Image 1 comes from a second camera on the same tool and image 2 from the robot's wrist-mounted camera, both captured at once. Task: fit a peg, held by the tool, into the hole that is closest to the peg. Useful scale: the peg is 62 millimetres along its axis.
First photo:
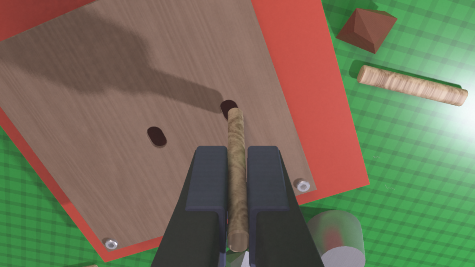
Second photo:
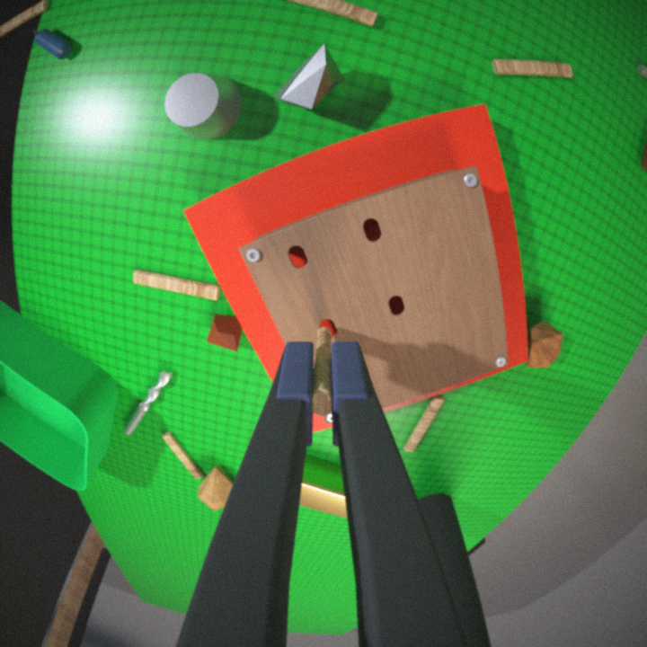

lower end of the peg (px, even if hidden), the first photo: (235, 117)
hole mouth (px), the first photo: (230, 111)
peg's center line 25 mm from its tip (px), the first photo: (236, 156)
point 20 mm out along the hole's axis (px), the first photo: (229, 133)
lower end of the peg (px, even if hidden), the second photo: (324, 336)
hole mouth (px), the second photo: (328, 329)
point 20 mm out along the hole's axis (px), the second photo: (329, 350)
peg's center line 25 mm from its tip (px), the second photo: (323, 356)
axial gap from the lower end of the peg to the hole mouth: 6.4 mm
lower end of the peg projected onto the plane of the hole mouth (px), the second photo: (324, 330)
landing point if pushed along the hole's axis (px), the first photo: (235, 110)
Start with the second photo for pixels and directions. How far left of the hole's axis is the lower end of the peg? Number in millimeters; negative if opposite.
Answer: 2.2
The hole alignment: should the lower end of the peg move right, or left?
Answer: right
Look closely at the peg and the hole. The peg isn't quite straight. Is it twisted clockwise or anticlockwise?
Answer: clockwise
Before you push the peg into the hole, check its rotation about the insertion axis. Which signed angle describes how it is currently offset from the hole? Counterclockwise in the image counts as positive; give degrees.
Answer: -21°
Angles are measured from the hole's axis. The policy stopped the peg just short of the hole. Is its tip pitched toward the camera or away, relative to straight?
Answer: Its tip is pitched away from the camera.
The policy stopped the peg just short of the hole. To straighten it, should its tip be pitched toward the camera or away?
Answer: Its tip should be pitched toward the camera.
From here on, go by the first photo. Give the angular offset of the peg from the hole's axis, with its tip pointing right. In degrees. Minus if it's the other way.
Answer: -1
